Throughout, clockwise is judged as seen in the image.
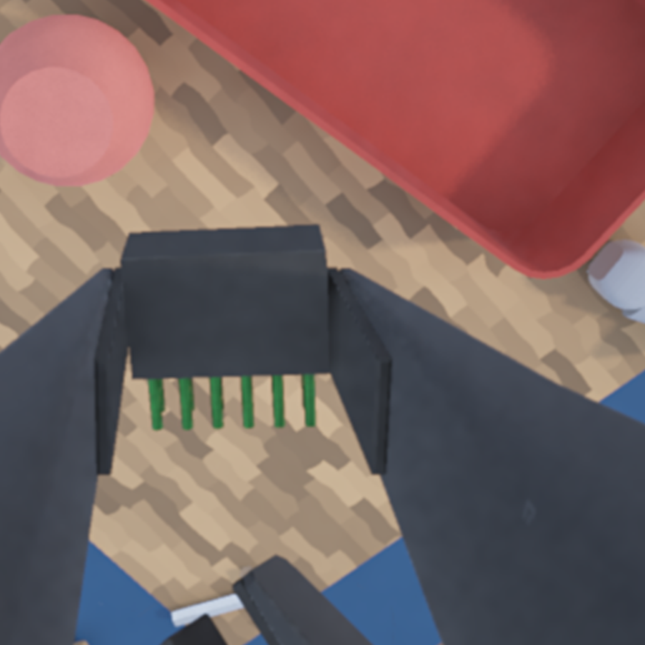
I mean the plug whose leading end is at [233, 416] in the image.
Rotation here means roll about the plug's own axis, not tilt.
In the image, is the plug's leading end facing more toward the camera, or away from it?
away

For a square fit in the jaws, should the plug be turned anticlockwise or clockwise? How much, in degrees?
anticlockwise, 4°

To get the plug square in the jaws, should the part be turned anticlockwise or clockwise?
anticlockwise
